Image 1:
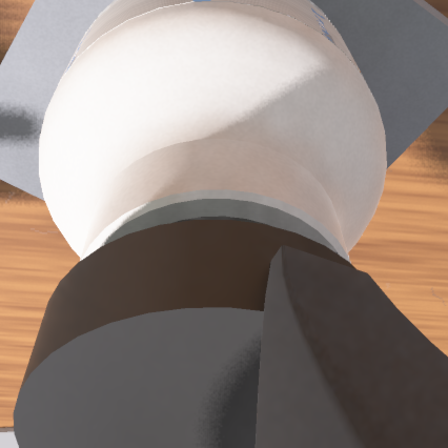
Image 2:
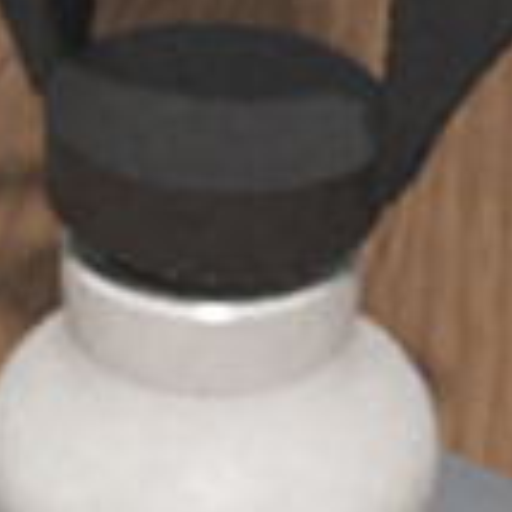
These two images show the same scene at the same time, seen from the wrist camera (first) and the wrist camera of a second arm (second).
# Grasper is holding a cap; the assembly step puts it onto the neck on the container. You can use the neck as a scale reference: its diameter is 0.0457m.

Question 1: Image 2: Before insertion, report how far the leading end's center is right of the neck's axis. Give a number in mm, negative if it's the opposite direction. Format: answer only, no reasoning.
0.4

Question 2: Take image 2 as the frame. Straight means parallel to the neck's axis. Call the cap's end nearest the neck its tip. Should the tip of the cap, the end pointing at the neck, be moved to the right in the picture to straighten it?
Yes

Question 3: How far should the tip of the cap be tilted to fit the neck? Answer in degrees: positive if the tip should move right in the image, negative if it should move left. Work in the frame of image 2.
+2°

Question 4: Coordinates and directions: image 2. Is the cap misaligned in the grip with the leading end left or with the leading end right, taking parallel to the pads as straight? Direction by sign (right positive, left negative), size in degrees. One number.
0

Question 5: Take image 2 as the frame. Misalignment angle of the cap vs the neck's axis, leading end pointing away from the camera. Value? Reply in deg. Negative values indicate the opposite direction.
1

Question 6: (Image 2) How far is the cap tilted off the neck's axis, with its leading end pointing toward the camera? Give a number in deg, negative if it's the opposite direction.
-1
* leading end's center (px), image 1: (215, 347)
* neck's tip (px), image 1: (215, 308)
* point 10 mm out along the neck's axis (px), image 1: (216, 360)
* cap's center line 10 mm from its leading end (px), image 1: (214, 410)
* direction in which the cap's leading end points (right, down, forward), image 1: [0.00, -0.54, 0.84]
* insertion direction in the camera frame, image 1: [-0.02, -0.50, 0.87]
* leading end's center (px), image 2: (214, 184)
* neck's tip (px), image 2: (211, 226)
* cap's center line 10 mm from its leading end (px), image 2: (218, 125)
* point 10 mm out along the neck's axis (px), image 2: (212, 168)
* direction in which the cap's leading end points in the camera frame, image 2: [-0.11, 0.85, 0.52]
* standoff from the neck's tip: 7.5 mm
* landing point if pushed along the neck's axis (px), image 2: (213, 227)
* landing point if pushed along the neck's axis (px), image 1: (214, 309)
